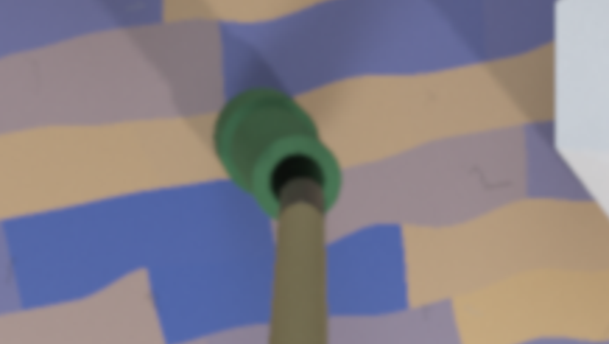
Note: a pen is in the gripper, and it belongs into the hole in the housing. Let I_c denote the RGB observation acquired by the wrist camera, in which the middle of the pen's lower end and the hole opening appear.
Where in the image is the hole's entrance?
(297, 181)
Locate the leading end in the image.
(302, 199)
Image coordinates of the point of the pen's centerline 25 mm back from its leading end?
(300, 248)
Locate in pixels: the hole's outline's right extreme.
(325, 180)
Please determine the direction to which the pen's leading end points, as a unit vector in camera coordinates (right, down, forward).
[0.01, -0.37, 0.93]
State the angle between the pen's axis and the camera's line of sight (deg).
16
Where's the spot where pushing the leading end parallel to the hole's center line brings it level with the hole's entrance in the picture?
(293, 188)
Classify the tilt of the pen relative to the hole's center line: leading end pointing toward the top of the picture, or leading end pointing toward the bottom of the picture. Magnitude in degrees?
5° up
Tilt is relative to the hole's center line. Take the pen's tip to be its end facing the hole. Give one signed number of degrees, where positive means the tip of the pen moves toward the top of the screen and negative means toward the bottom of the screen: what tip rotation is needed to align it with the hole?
-5
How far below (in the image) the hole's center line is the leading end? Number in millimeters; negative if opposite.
1.2
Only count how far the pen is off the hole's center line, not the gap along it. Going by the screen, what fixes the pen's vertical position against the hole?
Bring it higher
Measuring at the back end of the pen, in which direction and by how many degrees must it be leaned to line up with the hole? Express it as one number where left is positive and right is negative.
-9°
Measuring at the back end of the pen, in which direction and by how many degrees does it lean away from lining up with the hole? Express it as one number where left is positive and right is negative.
+9°
